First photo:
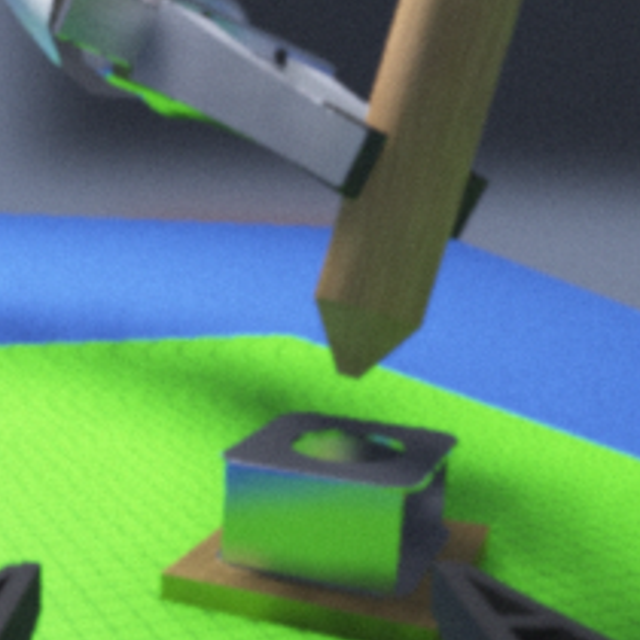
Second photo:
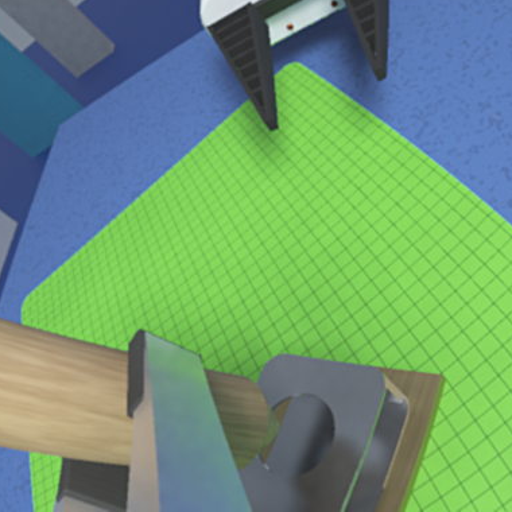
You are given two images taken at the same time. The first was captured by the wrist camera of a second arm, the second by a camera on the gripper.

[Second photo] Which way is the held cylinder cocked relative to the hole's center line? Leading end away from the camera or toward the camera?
toward
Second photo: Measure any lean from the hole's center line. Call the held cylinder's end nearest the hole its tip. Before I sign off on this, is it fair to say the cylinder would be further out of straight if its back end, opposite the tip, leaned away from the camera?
Yes
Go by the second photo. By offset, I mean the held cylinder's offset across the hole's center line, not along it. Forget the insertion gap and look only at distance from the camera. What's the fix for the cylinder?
Move it away from the camera.
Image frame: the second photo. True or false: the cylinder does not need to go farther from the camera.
False
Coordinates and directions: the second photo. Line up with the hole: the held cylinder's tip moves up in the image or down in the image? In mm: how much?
up, 2 mm
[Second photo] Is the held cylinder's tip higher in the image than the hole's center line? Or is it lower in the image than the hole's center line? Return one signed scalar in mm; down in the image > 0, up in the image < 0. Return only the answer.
2
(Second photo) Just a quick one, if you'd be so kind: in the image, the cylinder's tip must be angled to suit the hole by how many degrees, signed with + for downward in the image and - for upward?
+15.5°
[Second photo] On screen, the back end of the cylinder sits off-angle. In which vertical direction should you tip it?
Up
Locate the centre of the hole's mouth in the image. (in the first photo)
(348, 446)
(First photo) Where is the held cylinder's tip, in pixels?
(347, 377)
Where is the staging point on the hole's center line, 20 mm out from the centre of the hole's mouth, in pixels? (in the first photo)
(353, 375)
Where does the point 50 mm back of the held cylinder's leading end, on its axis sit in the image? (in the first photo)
(400, 201)
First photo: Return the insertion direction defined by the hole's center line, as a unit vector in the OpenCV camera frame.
[-0.04, 0.98, 0.20]
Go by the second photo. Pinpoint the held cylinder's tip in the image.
(272, 428)
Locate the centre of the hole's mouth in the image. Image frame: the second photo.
(294, 434)
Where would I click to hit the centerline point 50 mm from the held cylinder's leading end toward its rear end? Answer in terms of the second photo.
(147, 412)
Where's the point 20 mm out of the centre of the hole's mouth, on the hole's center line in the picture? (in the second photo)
(267, 419)
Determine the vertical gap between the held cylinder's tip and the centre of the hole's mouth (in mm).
19 mm
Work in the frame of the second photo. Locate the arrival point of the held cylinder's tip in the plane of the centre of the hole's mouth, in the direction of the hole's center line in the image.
(297, 441)
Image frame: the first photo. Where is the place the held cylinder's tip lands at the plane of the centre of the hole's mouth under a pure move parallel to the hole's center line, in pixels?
(343, 443)
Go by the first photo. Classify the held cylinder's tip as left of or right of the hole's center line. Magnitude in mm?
left, 2 mm
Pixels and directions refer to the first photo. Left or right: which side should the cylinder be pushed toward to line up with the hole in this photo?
right
